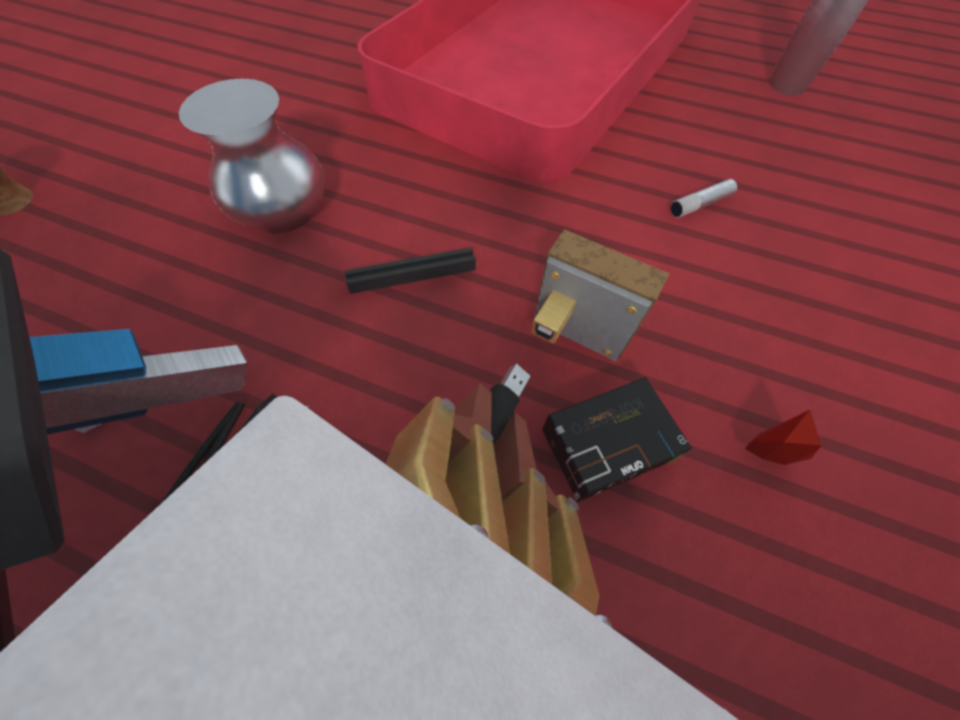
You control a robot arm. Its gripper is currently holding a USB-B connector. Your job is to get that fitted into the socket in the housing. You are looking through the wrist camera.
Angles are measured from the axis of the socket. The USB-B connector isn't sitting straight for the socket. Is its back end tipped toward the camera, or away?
Toward

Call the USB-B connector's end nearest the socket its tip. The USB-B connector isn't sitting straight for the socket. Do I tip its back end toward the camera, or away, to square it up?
Away

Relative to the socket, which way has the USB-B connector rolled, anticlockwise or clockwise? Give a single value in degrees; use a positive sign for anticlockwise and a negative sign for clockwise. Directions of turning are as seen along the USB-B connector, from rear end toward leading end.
-29.3

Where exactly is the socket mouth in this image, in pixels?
[543, 332]

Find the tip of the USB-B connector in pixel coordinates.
[518, 371]

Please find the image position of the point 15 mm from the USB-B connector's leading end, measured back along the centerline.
[502, 398]

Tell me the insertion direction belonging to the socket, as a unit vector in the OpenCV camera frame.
[0.51, -0.75, 0.41]

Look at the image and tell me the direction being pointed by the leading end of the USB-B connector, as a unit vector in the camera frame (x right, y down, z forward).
[0.48, -0.73, 0.49]

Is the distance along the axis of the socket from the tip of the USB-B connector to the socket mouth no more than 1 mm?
No

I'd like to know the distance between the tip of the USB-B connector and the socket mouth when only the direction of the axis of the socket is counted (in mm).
23.7 mm

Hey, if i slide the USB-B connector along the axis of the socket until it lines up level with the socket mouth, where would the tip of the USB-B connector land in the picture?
[544, 331]
